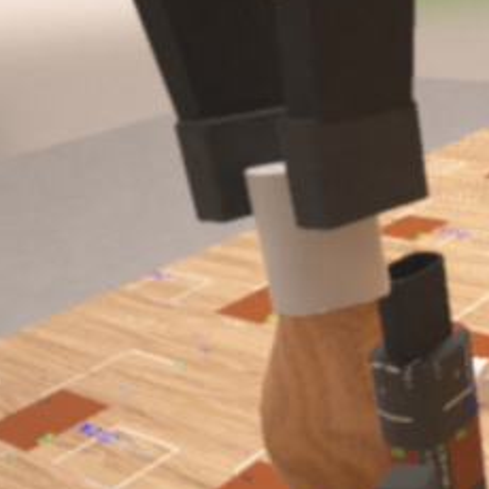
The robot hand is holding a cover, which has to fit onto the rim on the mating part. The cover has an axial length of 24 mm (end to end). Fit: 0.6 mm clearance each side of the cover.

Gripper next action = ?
Swing the cover's tail end 8° toward the camera, pivoting on its bottom. Roll it 23° counterclockwise, as seen from its tail end. Move the cover 15.2 mm right and 14.5 mm away from the camera. Then slide it straight on.
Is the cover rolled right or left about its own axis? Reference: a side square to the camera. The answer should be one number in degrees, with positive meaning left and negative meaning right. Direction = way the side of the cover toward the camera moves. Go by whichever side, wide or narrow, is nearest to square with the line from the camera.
-20
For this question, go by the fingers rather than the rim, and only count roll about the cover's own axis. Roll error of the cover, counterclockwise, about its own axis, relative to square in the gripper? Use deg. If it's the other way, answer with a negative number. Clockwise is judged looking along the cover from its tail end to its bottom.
-23
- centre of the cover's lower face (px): [332, 299]
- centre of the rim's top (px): [408, 265]
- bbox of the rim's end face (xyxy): [372, 250, 444, 282]
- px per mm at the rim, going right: 5.0
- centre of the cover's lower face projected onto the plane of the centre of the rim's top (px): [333, 305]
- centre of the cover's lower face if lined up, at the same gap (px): [408, 259]
